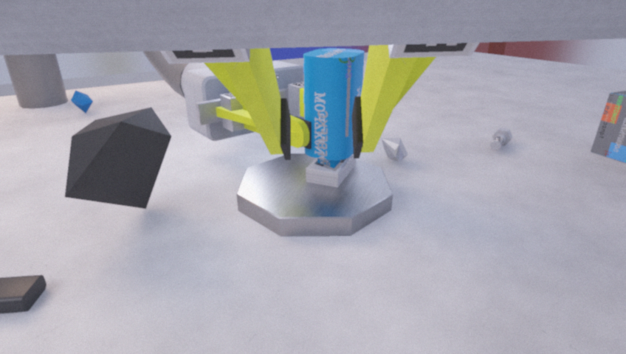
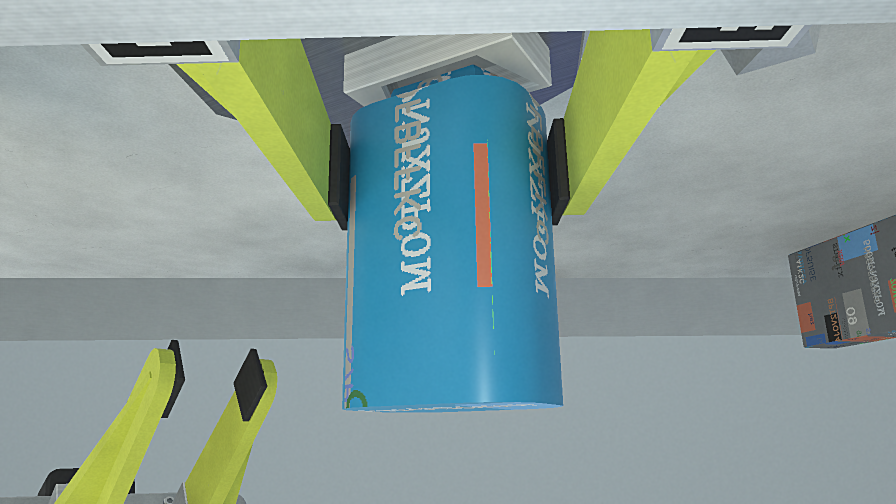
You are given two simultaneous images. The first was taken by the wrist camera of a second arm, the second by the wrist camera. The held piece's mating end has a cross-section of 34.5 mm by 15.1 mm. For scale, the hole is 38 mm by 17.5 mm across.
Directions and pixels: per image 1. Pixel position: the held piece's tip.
(332, 158)
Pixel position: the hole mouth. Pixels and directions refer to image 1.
(332, 159)
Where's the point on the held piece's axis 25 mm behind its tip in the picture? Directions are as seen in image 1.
(333, 126)
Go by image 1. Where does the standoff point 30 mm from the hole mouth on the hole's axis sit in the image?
(333, 120)
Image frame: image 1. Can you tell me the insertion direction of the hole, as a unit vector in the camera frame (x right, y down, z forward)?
[-0.01, 0.91, 0.42]
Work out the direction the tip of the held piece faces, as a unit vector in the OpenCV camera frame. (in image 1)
[0.00, 0.91, 0.42]
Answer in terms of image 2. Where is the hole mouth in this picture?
(447, 90)
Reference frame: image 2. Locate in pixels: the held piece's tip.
(447, 90)
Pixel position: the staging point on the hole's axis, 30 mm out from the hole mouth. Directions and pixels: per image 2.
(449, 204)
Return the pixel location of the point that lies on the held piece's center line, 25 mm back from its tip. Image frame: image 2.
(448, 185)
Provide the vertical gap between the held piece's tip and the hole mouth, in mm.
0.3
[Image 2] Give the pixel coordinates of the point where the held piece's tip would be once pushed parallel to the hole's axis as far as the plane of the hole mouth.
(447, 89)
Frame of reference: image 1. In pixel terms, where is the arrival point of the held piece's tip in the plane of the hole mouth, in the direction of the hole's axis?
(332, 159)
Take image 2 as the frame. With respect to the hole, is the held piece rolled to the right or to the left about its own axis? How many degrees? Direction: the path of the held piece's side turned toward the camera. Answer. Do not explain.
0.0 degrees
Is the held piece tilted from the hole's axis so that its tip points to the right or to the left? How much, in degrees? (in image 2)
0.4 degrees right
